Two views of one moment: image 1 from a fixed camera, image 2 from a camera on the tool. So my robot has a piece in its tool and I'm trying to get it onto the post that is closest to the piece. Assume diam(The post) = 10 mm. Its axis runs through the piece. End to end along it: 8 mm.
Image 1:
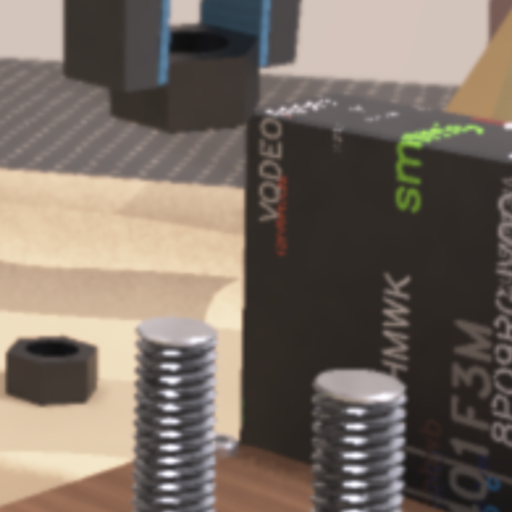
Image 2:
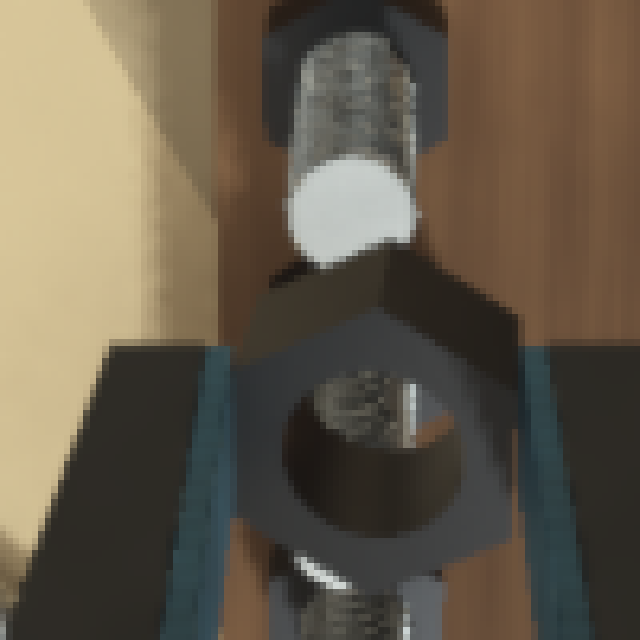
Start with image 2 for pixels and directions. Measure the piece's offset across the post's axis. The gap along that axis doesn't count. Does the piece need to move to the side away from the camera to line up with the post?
Yes
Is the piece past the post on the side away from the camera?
No
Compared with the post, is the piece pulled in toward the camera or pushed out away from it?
Pulled in
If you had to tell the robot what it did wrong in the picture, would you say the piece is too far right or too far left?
I'd say it's too far right.
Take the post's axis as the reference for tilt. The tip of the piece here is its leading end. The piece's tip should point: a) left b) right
a
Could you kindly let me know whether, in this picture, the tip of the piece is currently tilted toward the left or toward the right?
The tip is tilted toward the right.
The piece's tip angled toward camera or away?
toward
